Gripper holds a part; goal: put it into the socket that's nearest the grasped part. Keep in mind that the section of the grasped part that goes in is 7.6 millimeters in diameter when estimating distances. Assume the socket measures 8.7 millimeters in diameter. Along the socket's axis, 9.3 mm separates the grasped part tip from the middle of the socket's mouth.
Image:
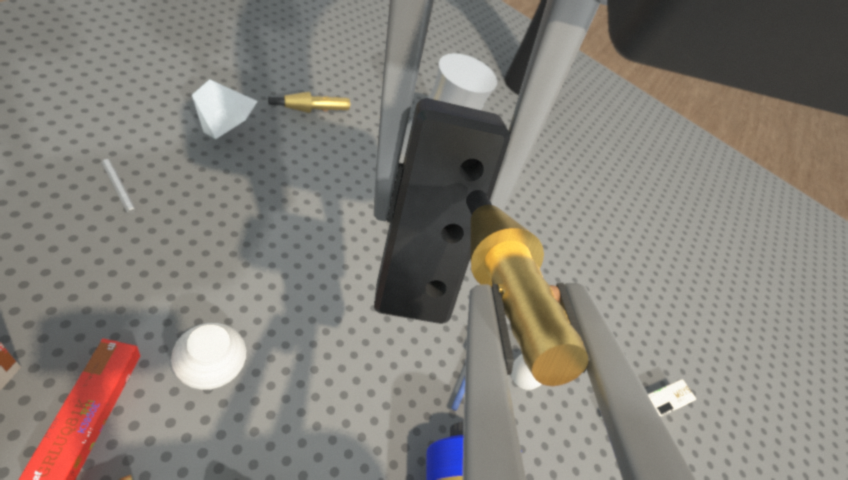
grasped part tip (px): [476, 199]
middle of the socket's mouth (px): [471, 170]
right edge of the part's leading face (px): [487, 195]
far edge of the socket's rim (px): [474, 180]
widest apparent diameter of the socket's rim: 25 px
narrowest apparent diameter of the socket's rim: 23 px
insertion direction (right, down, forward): [-0.02, -0.50, 0.86]
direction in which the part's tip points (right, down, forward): [-0.13, -0.51, 0.85]
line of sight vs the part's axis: 30°
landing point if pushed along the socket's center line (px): [473, 188]
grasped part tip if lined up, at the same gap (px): [474, 180]
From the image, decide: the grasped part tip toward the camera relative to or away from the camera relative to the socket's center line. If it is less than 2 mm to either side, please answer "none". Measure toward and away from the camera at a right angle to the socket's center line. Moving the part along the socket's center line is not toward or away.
away
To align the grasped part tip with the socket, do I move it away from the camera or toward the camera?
toward
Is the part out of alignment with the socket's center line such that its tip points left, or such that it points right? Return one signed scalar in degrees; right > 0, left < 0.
-6
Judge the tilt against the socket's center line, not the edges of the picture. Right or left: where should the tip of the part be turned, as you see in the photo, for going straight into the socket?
right
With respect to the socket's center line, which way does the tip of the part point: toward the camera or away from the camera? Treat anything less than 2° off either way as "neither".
toward
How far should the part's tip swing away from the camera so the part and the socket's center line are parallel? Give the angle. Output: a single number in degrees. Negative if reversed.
3
